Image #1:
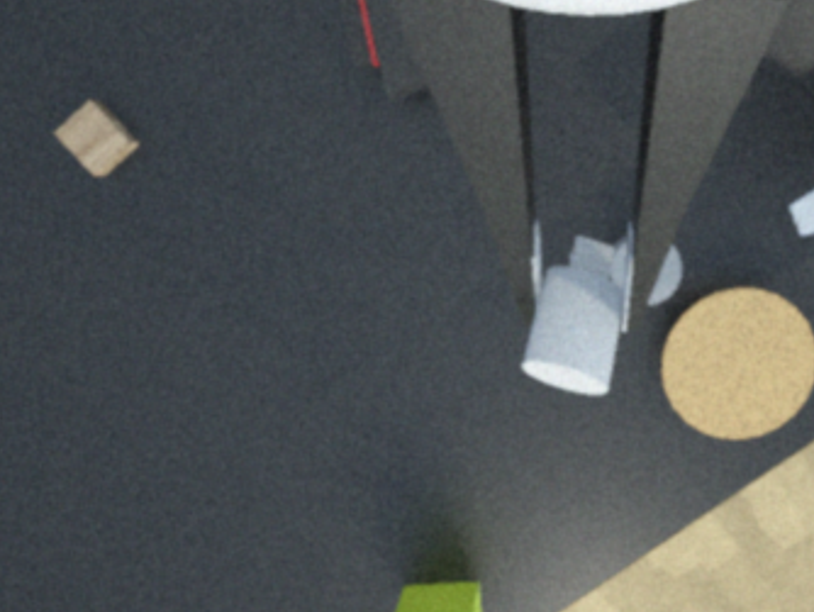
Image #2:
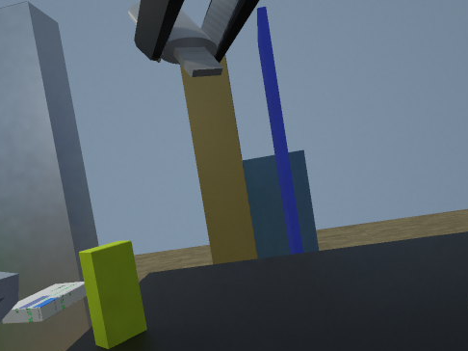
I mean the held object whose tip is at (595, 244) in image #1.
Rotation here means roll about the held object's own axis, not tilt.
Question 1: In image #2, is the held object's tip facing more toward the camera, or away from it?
Toward
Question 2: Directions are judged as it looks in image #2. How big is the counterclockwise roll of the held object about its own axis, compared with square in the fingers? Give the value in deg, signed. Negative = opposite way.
16
